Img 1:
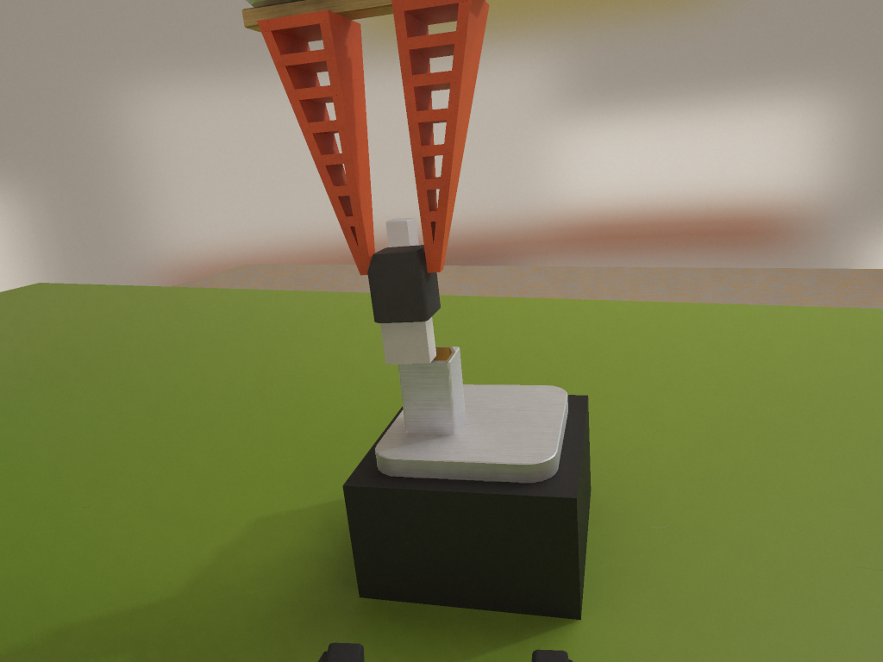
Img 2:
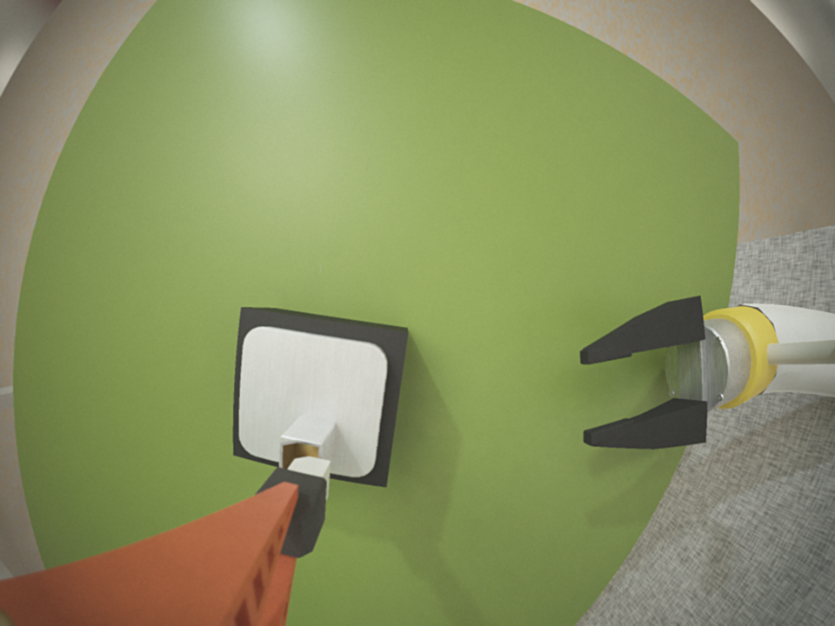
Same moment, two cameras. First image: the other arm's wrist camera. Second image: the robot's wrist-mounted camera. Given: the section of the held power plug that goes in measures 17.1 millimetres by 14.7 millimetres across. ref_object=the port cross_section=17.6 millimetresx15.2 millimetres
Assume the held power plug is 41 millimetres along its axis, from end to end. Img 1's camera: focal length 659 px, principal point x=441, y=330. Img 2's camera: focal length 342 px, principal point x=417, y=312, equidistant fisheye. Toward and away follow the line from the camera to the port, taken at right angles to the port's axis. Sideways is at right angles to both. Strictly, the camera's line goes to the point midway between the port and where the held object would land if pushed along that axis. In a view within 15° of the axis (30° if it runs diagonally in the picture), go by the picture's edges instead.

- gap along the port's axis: 0.4 mm
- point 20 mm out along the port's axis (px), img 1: x=424, y=303
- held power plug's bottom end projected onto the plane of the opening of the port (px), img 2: x=312, y=474
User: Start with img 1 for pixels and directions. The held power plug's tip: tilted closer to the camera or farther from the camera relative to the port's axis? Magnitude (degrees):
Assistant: closer, 1.2°
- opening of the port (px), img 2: x=299, y=462
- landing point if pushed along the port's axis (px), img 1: x=413, y=358
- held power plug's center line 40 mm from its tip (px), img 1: x=400, y=252
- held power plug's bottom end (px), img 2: x=311, y=475
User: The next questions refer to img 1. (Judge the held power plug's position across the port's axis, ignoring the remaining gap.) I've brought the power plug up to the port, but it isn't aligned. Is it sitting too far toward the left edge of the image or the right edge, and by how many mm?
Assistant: The left edge, 6.0 mm
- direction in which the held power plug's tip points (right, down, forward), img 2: [-0.02, -0.03, 1.00]
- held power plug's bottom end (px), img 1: x=413, y=357
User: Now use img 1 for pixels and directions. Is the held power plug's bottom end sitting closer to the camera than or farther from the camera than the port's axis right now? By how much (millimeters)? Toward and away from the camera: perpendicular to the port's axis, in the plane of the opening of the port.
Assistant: closer, 3.8 mm
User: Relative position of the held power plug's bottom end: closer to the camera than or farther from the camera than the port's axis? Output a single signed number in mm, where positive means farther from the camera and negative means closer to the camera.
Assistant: -3.8
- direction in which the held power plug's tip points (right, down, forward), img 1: [0.11, 0.96, 0.27]
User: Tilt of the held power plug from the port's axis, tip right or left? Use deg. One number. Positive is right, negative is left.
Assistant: 1.0
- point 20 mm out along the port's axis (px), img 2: x=284, y=485
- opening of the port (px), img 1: x=429, y=353
